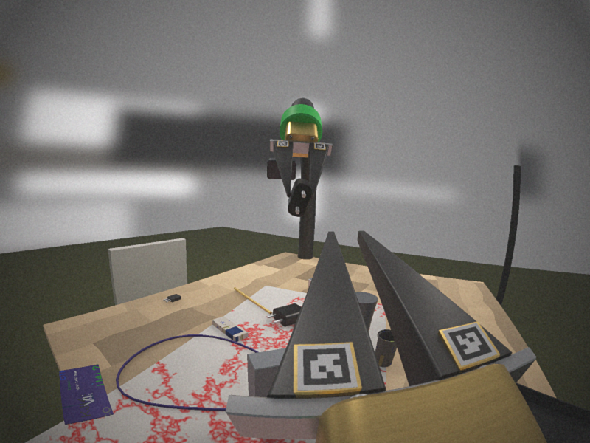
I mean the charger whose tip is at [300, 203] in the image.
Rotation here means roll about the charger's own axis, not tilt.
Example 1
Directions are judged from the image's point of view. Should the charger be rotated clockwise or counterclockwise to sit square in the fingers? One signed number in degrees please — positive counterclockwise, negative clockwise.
+16.0

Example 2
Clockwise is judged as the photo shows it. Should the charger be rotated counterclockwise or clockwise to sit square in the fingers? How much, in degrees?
16.0° counterclockwise

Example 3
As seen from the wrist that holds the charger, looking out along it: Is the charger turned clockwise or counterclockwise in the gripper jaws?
counterclockwise
